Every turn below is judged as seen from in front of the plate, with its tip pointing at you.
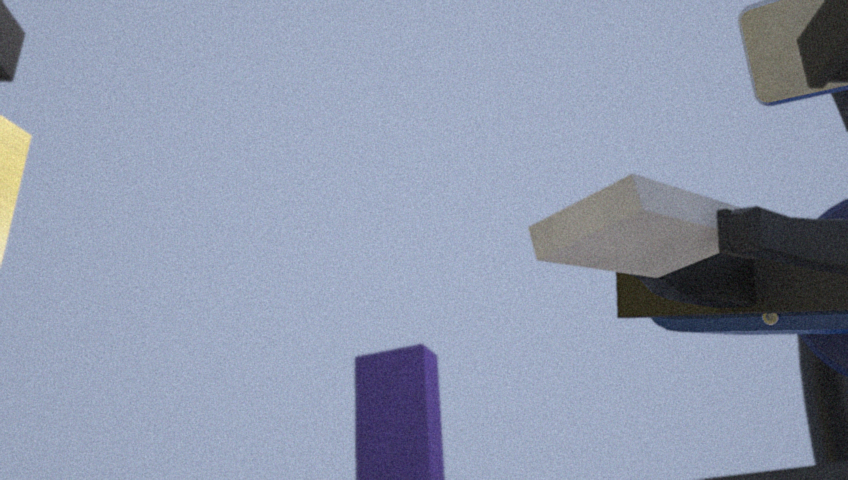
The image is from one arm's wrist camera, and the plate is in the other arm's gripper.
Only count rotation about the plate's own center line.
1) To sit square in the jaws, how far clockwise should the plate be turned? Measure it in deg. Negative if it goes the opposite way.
17
